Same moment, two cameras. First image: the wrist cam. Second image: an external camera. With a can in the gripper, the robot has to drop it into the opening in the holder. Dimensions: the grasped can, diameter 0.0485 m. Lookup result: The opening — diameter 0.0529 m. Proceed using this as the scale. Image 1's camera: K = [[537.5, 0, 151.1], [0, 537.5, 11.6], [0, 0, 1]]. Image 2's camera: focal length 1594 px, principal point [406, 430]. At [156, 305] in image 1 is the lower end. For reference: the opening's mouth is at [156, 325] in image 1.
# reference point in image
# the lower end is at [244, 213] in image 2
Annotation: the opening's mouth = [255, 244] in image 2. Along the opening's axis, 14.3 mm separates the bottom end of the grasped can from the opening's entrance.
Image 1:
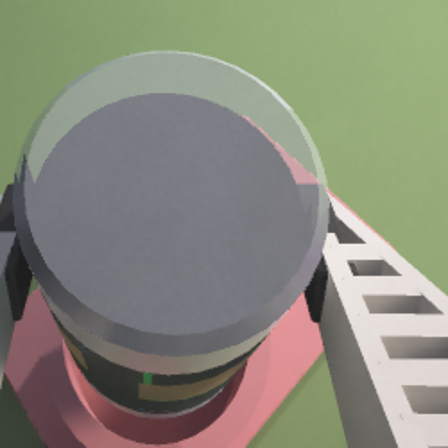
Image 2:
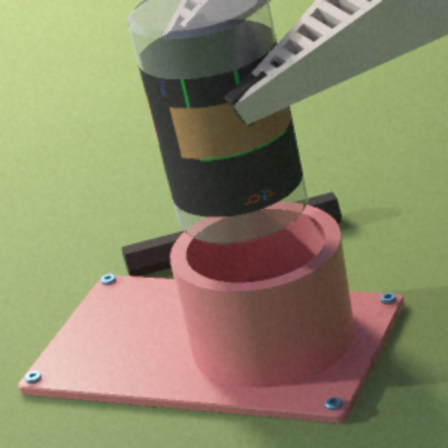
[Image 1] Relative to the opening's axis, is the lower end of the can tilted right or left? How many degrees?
2° left

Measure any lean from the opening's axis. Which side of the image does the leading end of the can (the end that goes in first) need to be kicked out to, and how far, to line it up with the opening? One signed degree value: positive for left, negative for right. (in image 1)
-2°
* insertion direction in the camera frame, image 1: [0.01, 0.65, 0.76]
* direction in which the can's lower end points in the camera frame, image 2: [0.14, 0.79, 0.59]
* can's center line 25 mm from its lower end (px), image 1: [159, 277]
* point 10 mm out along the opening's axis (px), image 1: [155, 317]
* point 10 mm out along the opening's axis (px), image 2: [251, 221]
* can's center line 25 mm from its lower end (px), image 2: [230, 152]

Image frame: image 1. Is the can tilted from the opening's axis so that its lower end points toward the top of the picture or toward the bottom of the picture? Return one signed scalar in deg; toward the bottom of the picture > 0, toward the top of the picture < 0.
1
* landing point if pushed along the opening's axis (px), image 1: [157, 317]

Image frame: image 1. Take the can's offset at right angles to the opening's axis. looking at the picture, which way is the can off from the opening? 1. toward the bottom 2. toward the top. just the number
2

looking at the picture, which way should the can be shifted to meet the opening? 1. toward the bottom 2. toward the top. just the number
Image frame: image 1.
1
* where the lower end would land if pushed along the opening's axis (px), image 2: [250, 246]

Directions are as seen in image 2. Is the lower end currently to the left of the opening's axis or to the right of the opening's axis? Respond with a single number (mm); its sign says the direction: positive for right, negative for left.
-2.0

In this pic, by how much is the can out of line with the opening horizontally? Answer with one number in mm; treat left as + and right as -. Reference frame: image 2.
+2.0 mm

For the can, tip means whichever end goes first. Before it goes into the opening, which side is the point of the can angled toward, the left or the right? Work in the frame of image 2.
It's angled toward the right.

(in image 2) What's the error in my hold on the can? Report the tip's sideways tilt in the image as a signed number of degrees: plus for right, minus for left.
2°
